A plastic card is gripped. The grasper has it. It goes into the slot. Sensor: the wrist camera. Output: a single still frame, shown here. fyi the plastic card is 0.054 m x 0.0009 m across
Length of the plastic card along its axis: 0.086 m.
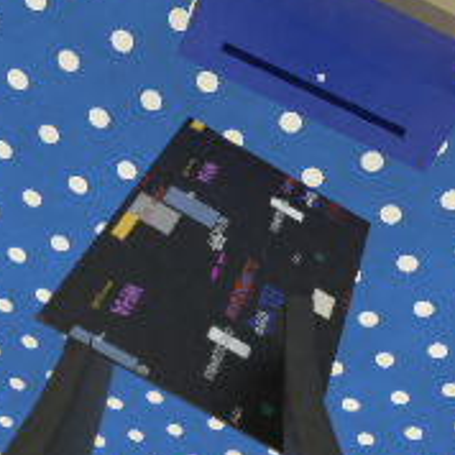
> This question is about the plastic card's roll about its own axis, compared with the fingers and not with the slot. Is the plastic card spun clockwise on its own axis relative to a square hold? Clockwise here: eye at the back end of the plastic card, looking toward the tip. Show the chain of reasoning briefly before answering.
Across its tip, its midline runs from (193, 119) to (365, 221)
Square in the fingers, that would run from (185, 159) to (380, 182)
So it's rolled about 27° clockwise
=> yes
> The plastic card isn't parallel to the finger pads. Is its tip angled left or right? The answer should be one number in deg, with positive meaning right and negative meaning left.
+12
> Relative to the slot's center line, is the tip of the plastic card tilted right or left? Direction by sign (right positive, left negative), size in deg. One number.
+3
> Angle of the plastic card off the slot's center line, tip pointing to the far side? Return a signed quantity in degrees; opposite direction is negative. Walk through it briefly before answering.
If it were straight, the plastic card would be seen about 31° from end-on
It's seen about 30° from end-on
Its back end leans 31 - 30 = 1° to the near side, so its tip points to the far side
=> +1
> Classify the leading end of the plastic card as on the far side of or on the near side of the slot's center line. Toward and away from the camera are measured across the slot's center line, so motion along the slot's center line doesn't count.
far side
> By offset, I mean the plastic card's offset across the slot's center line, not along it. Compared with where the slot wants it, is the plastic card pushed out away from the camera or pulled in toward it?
Pushed out
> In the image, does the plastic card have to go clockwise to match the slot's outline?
No.
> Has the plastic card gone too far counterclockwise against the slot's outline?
No
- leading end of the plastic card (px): (280, 171)
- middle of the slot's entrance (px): (314, 91)
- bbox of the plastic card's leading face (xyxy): [192, 118, 366, 222]
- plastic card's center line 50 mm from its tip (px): (228, 279)
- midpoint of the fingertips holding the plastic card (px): (198, 320)
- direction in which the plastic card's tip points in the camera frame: [0.25, -0.58, 0.77]
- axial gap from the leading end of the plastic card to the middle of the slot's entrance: 29.5 mm
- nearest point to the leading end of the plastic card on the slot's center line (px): (297, 139)
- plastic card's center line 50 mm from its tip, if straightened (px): (238, 287)
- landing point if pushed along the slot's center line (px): (298, 120)
